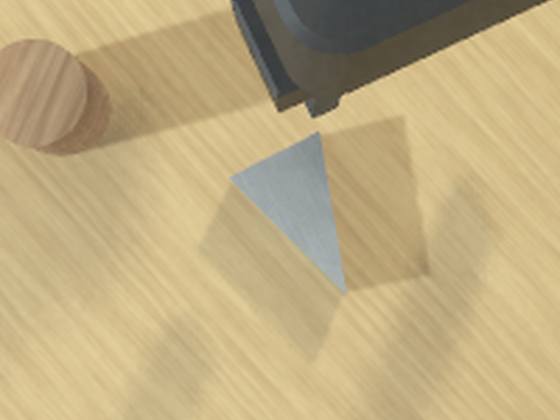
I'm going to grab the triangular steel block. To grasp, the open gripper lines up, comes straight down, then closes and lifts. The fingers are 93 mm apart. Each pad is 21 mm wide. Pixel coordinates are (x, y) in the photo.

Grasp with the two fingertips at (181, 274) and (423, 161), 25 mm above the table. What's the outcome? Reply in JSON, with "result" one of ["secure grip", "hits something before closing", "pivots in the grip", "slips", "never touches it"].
{"result": "never touches it"}
